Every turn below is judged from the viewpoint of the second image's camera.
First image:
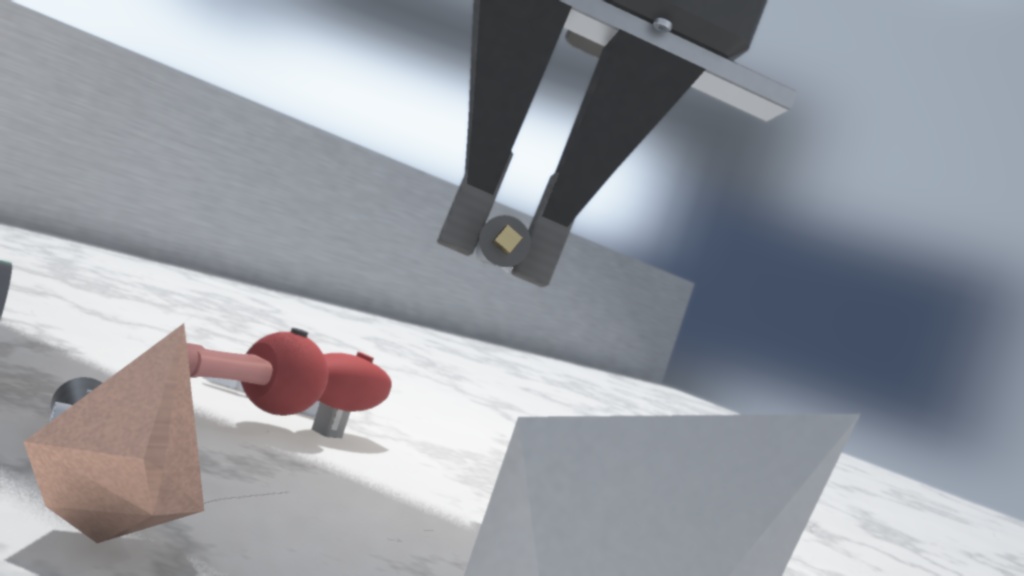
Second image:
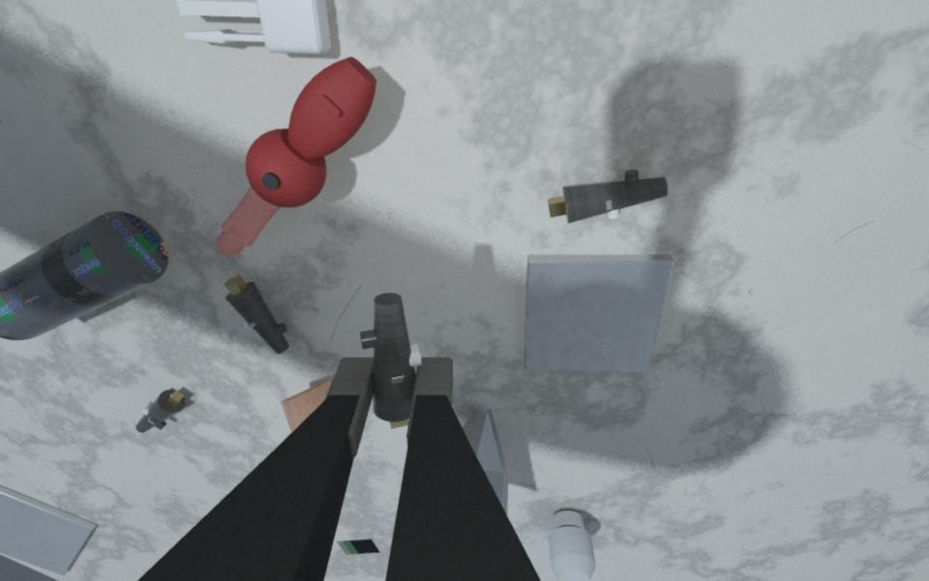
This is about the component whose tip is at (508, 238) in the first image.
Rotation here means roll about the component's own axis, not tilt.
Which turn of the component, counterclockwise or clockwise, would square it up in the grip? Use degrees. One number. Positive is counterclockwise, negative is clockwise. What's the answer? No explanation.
-17
